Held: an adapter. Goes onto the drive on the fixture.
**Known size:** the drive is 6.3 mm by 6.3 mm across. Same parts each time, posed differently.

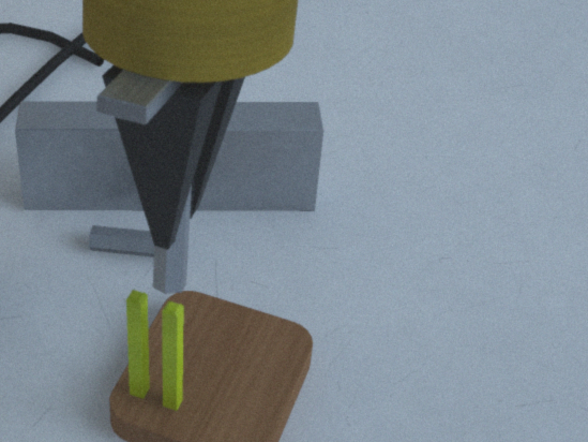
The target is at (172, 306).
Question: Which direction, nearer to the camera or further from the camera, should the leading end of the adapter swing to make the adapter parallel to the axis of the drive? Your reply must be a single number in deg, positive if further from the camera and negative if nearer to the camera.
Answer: 19
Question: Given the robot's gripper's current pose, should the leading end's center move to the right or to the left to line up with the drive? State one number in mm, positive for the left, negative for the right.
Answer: -1
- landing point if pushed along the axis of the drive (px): (169, 305)

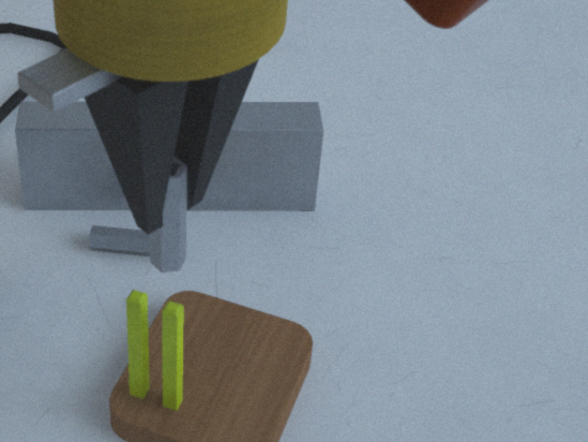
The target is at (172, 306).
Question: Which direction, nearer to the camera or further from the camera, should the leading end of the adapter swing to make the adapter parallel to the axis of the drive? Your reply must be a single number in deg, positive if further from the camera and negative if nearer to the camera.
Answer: 0
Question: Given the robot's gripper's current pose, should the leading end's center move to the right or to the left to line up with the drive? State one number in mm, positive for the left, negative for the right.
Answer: -2
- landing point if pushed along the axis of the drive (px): (168, 315)

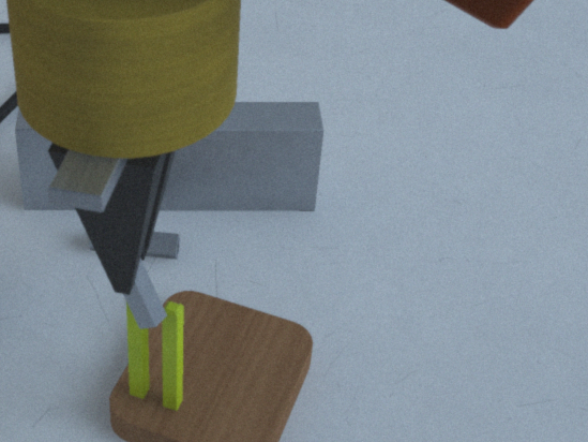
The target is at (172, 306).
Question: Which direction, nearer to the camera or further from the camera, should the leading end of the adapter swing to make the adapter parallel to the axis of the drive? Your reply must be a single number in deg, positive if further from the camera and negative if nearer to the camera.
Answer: 8
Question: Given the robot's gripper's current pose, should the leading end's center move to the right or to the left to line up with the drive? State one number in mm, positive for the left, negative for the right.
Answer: -8
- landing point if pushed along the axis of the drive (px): (151, 322)
